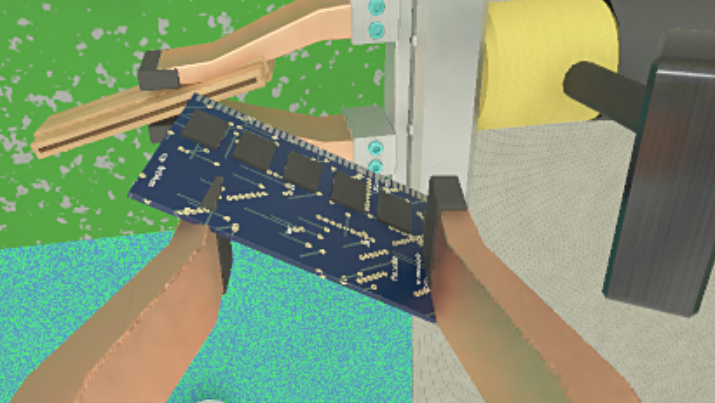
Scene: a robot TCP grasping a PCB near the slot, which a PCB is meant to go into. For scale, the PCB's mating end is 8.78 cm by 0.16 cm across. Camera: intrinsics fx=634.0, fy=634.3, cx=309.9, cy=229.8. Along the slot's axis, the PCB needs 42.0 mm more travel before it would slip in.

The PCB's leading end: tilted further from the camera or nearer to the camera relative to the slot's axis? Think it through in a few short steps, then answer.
If it were straight, the PCB would be seen about 28° from end-on
It's seen about 30° from end-on
Its rear end leans 30 - 28 = 2° further from the camera, so its leading end points nearer to the camera
Final answer: Nearer
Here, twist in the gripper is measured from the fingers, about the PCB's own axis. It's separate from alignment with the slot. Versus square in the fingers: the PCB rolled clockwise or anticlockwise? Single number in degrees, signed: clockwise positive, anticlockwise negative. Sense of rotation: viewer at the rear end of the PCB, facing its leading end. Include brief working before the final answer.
Across its leading end, its midline runs from (201, 97) to (457, 211)
Square in the fingers, that would run from (196, 150) to (477, 162)
So it's rolled about 24° clockwise
Final answer: 24
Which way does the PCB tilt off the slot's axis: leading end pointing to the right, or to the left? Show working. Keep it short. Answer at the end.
Leading end at (333, 155)
50 mm back along its center line: (312, 261)
If it were straight, that would be at (332, 259)
The difference has a component of 18.0 px to the left
At about 4.23 px/mm, that's 18.0 / 4.23 = 4.3 mm
Its rear end leans asin(4.3 / 50) = 5° that way, so its leading end points to the right
Final answer: Right
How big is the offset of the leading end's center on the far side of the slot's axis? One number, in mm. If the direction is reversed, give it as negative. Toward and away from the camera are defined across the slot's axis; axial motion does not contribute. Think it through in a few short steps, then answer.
Leading end at (333, 155), slot at (143, 116)
Gap along the axis ≈ 42.0 mm
Pushed straight in, it lands at (333, 98)
Its miss has a component of 76.7 px nearer to the camera
Scale that way ≈ 2.57 px/mm
Offset = 76.7 / 2.57 = 29.8 mm
Final answer: -29.8
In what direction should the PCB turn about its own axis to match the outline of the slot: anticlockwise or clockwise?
Anticlockwise
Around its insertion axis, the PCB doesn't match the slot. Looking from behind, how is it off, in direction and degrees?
Clockwise by 43°
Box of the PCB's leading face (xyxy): [200, 94, 458, 212]
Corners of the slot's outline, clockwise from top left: (41, 147), (250, 78), (252, 83), (44, 151)
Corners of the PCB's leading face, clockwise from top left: (201, 94), (458, 209), (456, 212), (200, 99)
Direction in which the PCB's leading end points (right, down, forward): [0.13, -0.59, 0.80]
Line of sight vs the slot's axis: 30°
